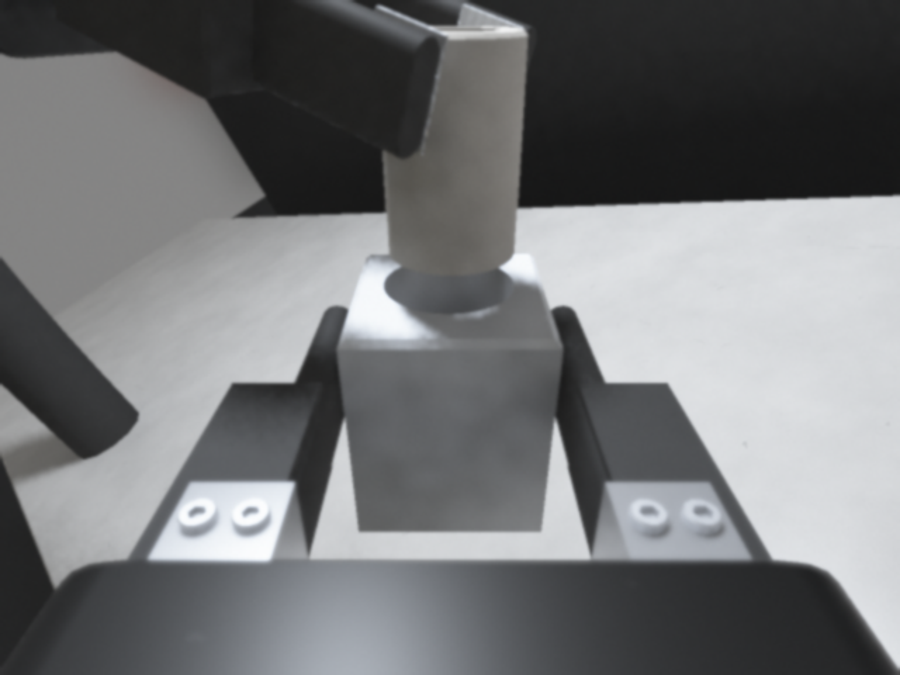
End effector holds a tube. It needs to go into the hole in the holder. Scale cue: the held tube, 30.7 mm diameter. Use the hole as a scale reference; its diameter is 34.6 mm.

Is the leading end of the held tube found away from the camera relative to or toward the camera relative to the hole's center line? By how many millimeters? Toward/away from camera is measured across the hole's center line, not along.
toward, 6 mm
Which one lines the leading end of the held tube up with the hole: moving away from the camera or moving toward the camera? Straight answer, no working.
away
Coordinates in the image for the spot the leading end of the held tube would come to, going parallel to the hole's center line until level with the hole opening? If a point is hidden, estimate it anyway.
(451, 292)
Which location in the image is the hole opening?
(448, 283)
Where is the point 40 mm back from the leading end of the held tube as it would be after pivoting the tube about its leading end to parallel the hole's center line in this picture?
(451, 70)
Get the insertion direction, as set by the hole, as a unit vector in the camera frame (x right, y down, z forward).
[0.00, 0.86, 0.51]
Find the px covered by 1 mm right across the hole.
3.8
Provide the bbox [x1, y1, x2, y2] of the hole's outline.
[383, 257, 514, 313]
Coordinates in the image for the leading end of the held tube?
(451, 249)
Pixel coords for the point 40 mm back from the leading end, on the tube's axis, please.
(451, 70)
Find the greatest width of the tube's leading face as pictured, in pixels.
126 px
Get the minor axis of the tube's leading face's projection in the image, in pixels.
47 px
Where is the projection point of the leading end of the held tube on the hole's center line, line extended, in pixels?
(448, 241)
